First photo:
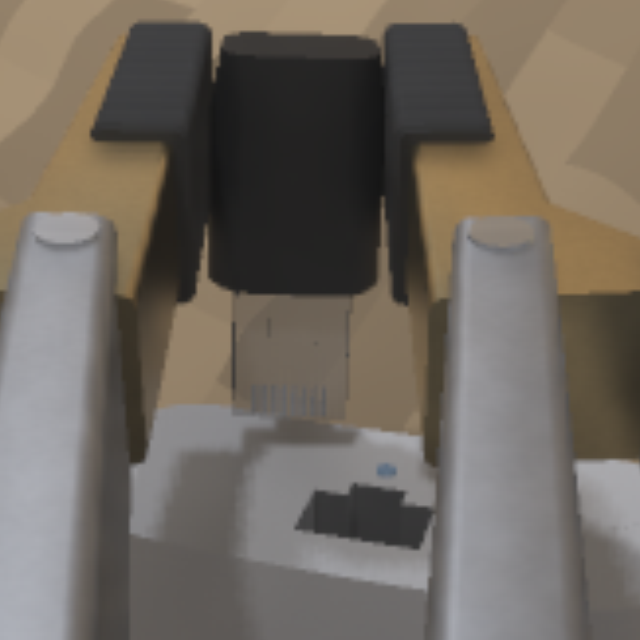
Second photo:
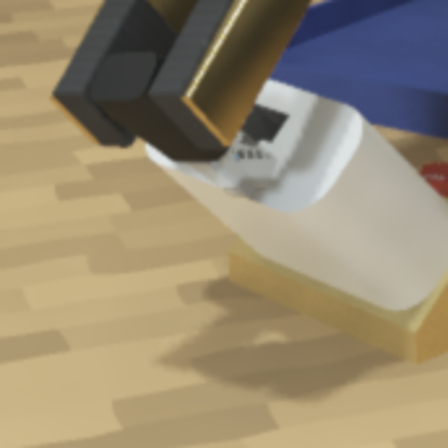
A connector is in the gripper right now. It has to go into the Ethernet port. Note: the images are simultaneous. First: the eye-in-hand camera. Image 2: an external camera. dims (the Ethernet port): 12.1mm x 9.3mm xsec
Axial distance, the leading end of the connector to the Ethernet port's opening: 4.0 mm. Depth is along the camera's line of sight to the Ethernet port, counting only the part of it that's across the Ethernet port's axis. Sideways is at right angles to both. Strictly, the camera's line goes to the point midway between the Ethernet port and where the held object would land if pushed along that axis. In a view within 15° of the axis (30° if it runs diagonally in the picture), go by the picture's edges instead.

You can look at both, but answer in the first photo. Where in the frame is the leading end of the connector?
[288, 404]
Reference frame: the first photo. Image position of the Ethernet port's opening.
[365, 519]
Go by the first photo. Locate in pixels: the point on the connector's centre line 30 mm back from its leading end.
[297, 134]
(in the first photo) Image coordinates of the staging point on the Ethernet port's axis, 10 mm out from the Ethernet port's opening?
[368, 435]
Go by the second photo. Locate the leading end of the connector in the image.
[252, 174]
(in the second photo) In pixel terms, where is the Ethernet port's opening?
[262, 122]
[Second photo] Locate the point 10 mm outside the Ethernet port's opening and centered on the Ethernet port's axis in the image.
[234, 95]
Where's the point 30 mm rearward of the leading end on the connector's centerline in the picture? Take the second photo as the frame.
[154, 100]
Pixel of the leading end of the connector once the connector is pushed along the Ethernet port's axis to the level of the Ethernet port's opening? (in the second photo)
[263, 184]
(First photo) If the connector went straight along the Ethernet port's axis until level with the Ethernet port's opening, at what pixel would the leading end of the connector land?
[288, 436]
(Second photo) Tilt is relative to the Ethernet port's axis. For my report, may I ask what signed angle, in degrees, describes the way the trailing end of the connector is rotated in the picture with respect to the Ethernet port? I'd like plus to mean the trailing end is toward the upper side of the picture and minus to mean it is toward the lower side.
-4.1°
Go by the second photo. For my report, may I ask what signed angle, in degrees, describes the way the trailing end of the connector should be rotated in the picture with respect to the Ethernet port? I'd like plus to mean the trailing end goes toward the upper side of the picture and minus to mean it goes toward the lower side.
+4.1°
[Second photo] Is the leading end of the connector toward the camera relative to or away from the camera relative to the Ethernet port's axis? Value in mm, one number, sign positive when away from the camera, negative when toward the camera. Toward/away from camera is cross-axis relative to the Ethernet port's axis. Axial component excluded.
-14.1
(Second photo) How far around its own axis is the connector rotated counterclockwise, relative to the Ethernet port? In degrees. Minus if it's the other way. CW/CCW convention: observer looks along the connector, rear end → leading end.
+15.3
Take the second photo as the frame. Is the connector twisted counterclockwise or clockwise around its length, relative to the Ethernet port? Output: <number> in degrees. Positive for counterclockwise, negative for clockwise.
+15.3
